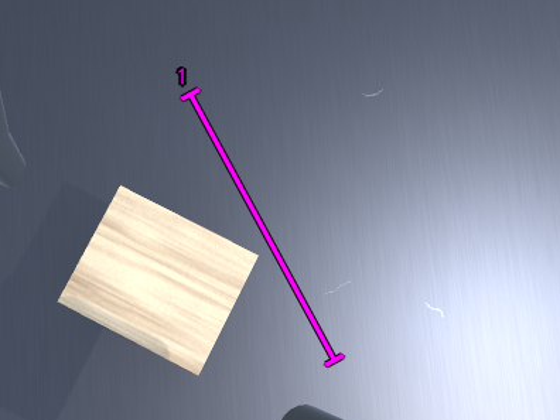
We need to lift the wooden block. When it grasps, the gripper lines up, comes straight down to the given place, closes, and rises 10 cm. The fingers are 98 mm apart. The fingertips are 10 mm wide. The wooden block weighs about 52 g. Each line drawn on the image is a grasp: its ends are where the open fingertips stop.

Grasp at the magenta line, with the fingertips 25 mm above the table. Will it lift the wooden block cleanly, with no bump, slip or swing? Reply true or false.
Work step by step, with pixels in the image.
Open fingertips: (190, 94) and (334, 360)
Way in: clear.
Between the pads: nothing. They close 4 mm to the side of it.
Answer: false
